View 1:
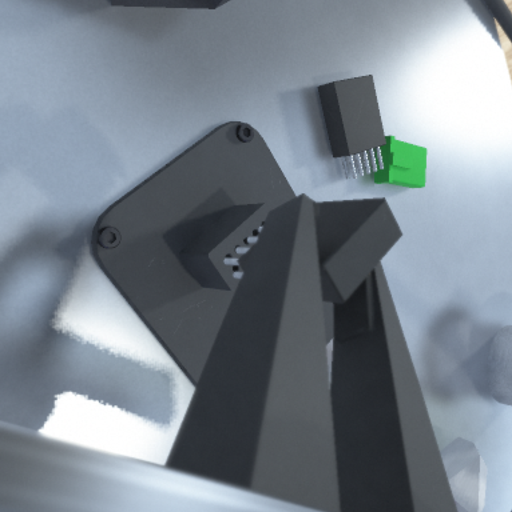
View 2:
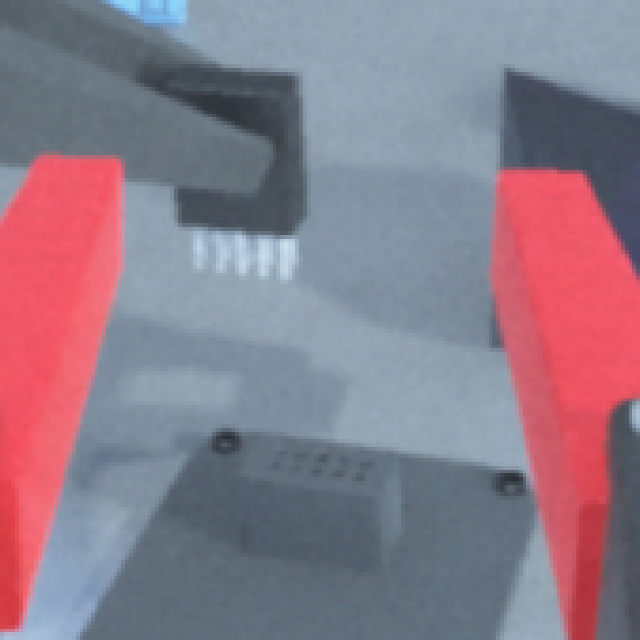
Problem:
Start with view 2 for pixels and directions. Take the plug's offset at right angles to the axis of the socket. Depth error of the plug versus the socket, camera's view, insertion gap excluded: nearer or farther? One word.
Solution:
farther
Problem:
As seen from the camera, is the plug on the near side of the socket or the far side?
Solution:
far
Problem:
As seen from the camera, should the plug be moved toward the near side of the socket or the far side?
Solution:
near
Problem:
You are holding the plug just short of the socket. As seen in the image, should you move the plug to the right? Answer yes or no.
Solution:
Yes
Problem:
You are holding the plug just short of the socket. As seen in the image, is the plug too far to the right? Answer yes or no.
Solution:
No
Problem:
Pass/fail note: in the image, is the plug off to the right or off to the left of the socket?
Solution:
Off to the left
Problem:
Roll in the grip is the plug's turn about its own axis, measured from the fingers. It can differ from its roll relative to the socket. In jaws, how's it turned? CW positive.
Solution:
+25°
